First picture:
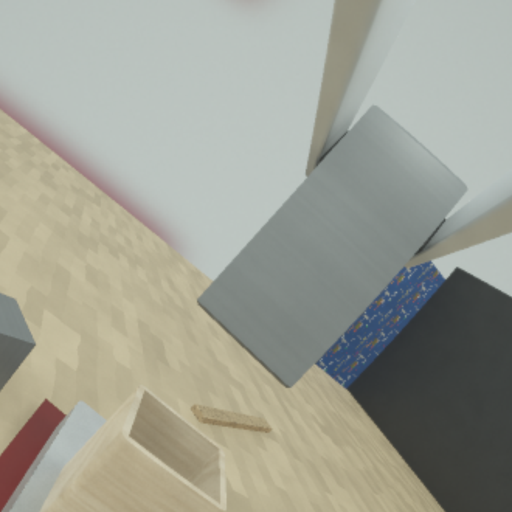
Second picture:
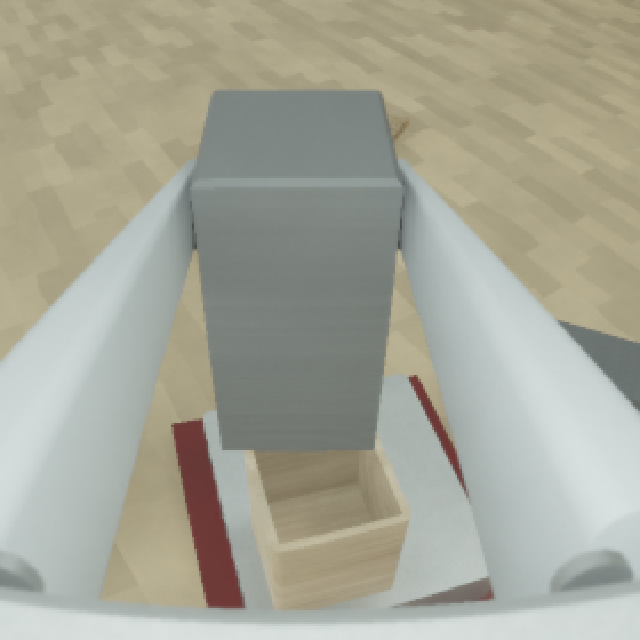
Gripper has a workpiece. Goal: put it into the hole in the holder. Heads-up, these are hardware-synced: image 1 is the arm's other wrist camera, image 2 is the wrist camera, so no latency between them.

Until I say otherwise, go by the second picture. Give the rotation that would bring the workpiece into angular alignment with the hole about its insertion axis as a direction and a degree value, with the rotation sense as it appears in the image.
anticlockwise 15 deg
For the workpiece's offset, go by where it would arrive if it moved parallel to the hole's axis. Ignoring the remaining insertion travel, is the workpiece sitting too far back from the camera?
No.
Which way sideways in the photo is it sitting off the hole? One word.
left
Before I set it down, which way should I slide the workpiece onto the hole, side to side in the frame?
Right
